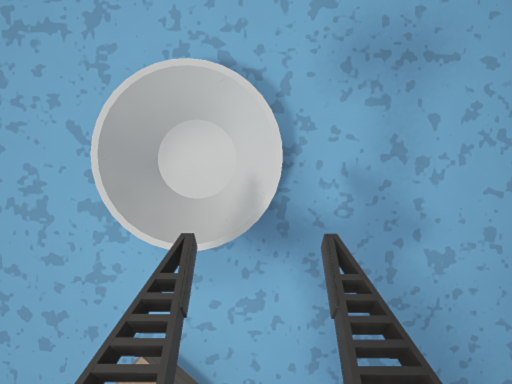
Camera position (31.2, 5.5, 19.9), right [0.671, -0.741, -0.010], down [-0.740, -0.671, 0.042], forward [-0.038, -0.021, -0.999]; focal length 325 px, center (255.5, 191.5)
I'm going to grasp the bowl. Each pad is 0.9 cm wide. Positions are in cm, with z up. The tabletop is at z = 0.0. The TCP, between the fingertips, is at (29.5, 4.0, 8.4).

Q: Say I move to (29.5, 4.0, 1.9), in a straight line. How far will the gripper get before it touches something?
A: About 5.5 cm

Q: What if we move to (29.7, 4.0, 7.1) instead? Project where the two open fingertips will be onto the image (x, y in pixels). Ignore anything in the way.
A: (205, 230) and (318, 231)

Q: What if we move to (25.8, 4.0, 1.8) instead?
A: (174, 267) and (253, 267)

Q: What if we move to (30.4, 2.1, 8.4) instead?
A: (251, 256) and (378, 257)

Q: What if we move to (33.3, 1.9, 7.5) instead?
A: (306, 200) and (425, 200)

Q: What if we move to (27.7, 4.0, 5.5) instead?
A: (181, 258) and (281, 258)

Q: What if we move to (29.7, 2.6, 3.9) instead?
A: (237, 238) and (328, 239)

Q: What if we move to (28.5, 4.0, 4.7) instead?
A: (196, 241) and (291, 242)

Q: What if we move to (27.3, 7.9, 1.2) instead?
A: (144, 200) and (222, 200)
